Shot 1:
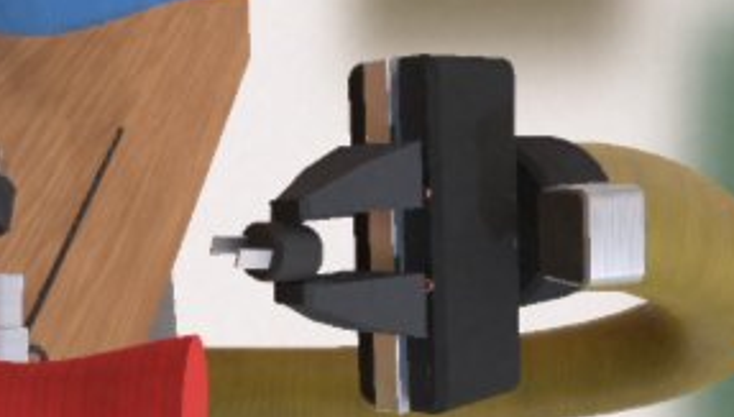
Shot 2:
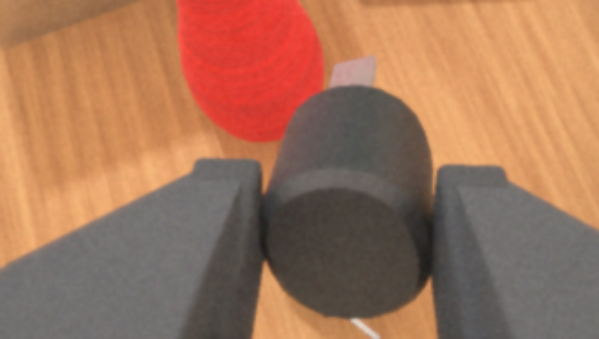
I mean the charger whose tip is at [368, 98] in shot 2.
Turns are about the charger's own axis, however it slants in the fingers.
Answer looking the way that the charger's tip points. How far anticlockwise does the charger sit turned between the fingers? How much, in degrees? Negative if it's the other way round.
+19
